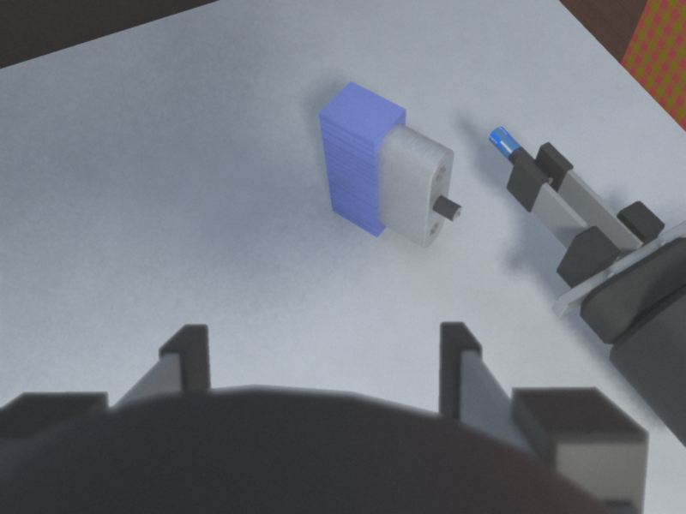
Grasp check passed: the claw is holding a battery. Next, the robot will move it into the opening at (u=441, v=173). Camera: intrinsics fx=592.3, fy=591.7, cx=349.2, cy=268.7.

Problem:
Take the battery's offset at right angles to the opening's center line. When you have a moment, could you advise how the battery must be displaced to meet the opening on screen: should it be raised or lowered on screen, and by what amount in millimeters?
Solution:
Lowered, 33.3 mm

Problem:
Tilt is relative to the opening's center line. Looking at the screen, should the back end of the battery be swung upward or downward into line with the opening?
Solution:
upward

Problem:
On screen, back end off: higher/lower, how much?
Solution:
Lower, 17°

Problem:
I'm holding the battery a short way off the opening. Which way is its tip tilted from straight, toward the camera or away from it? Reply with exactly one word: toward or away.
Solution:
away

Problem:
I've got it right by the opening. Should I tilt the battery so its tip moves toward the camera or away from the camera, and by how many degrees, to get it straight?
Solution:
Tip toward the camera, 13°

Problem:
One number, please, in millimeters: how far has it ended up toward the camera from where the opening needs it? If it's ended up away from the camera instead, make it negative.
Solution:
-27.3 mm

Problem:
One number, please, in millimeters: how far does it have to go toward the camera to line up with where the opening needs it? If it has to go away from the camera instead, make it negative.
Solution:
+27.3 mm

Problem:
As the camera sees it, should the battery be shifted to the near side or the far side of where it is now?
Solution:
the near side
